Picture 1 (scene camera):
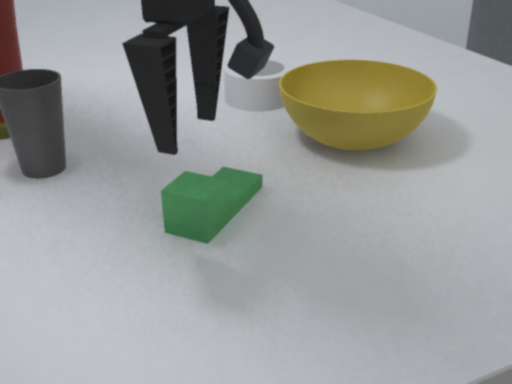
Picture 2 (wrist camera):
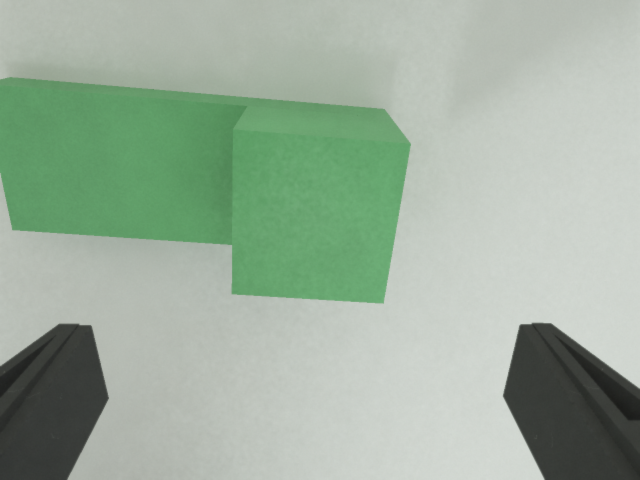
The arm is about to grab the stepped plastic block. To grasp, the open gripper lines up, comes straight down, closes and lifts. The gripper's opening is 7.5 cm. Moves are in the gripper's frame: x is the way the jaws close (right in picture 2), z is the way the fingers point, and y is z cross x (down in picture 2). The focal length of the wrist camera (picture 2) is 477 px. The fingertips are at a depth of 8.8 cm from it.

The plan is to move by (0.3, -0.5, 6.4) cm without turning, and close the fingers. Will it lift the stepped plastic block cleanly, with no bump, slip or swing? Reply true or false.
true

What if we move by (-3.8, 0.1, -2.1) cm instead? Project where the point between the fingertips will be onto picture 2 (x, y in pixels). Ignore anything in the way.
(42, 468)

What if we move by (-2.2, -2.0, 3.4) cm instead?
(212, 195)

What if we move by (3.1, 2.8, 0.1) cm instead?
(451, 459)

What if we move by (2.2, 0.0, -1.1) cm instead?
(439, 403)
